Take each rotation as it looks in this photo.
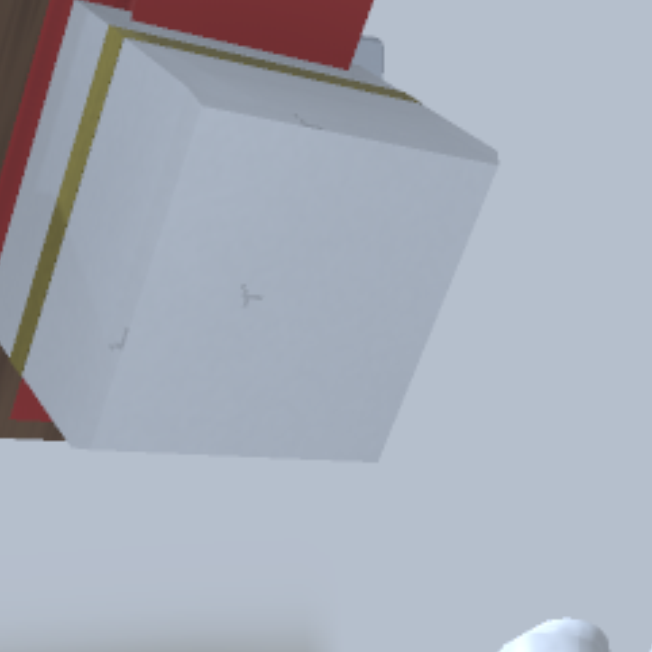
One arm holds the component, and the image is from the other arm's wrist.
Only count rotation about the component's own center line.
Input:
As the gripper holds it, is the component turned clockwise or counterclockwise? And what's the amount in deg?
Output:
clockwise, 6°
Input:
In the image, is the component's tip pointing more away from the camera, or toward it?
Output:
toward
